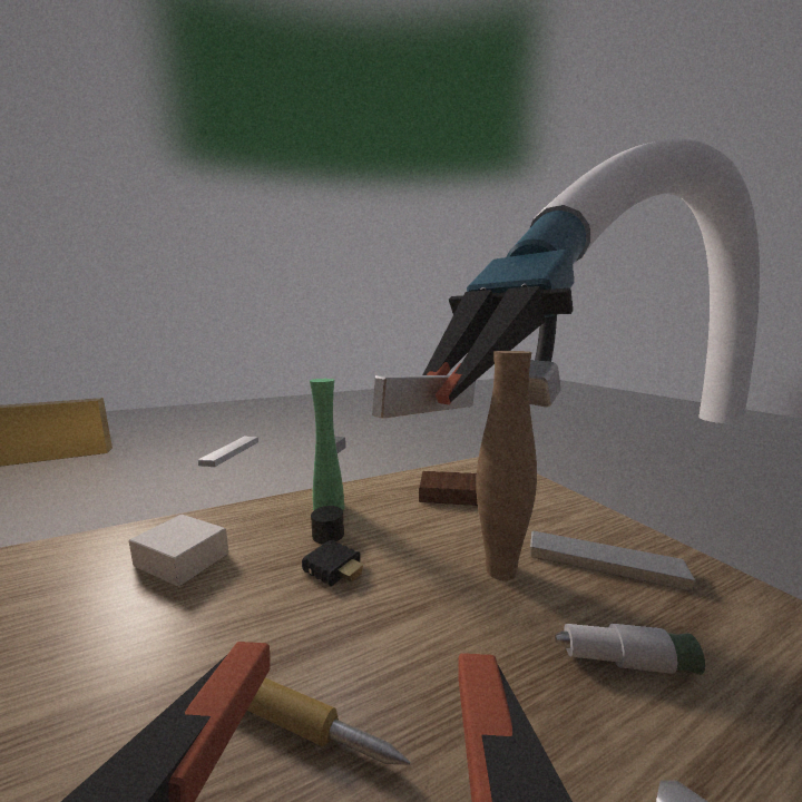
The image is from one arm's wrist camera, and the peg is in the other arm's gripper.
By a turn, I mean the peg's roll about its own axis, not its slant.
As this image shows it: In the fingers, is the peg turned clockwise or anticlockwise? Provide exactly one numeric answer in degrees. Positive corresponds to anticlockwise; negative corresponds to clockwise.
-2
